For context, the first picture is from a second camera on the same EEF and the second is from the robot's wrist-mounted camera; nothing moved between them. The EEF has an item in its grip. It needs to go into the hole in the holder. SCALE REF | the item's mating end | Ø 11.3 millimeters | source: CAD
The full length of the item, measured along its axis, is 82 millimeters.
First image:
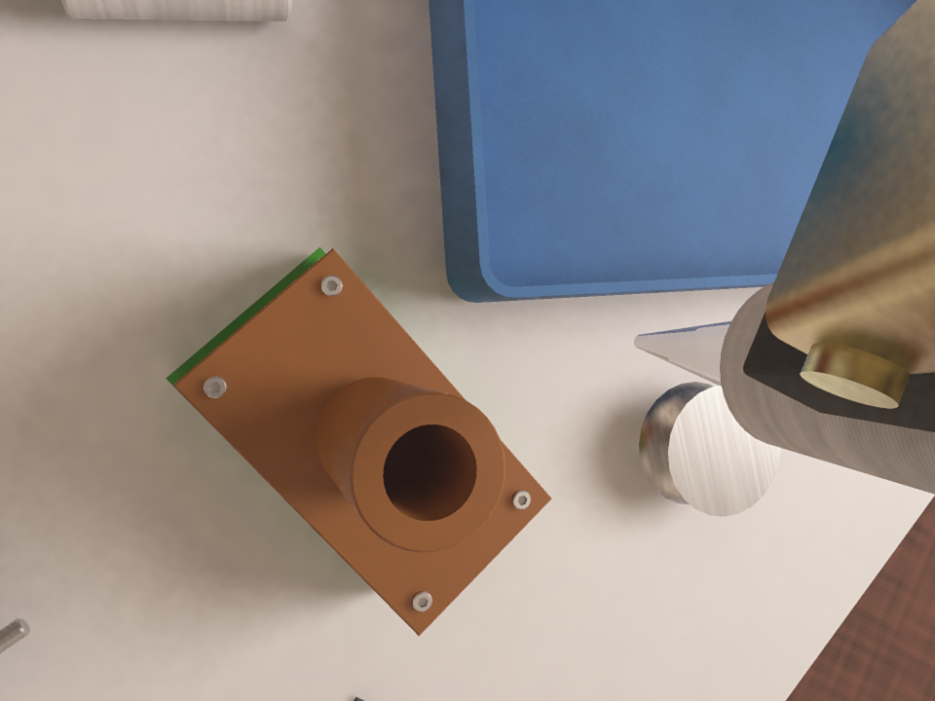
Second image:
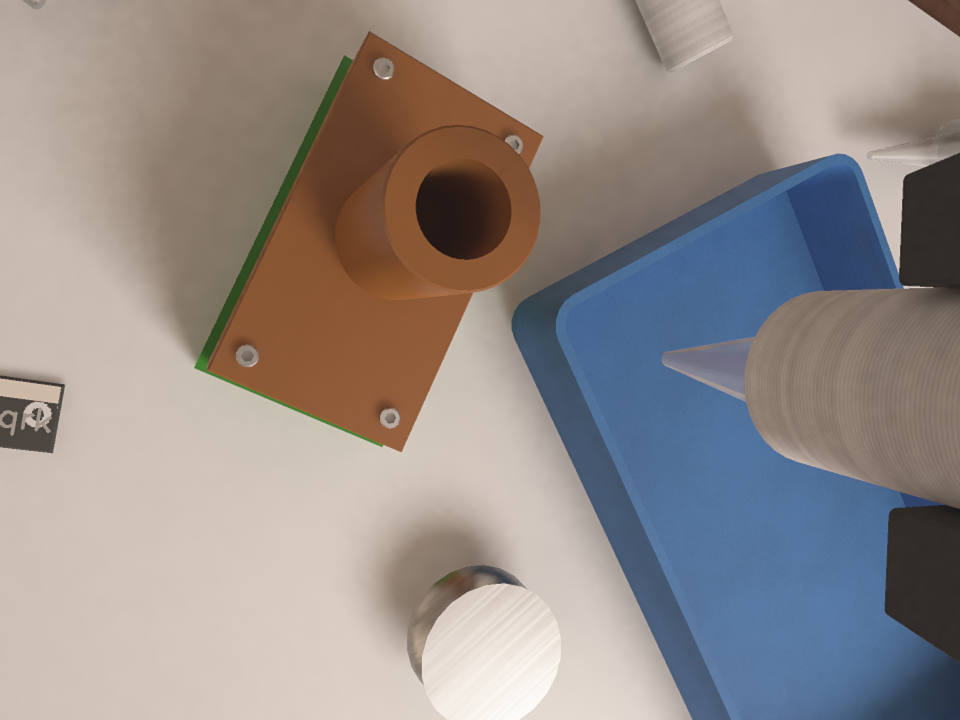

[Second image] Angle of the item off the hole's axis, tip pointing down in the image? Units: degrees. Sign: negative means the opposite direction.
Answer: 0

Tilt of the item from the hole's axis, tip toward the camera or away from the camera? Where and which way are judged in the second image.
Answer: Away

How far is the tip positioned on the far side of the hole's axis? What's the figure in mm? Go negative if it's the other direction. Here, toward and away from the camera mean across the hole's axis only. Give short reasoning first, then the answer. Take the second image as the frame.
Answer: The second image: tip at [668, 358], hole at [464, 209]
The first image: tip at [640, 341], hole at [430, 472]
Let g be the gap along the axis, d the offset away from the second image's camera, and s the offset downward in the second image
s ≈ 24.7 mm
In the second image it looks 19.5 mm out along the axis: 0.33 g + 0.89 d - 0.31 s = 19.5
In the first image it looks 16.0 mm out along the axis: 0.31 g - 0.29 d + 0.91 s = 16.0
Solving: g = 5.7 mm, d = 28.4 mm
Final answer: 28.4

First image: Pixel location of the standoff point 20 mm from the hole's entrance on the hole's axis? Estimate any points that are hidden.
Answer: [471, 499]

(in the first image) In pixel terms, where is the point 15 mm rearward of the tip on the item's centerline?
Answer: [695, 349]

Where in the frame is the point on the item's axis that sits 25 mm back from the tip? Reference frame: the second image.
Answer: [769, 371]

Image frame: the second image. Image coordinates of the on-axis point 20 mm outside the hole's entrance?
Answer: [515, 187]

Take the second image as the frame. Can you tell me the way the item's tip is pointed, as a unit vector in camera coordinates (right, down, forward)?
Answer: [-0.26, -0.06, 0.96]

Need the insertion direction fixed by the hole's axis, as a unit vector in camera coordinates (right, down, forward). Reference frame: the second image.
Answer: [-0.32, -0.05, 0.95]

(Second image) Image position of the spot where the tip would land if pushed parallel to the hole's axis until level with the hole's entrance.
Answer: [648, 357]

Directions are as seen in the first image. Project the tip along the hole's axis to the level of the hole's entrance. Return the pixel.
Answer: [622, 341]

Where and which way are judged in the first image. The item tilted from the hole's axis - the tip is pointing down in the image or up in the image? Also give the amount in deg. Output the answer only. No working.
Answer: 4° up

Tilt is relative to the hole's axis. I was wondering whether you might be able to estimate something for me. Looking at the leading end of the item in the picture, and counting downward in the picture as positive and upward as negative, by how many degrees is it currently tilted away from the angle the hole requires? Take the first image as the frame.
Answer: -4°
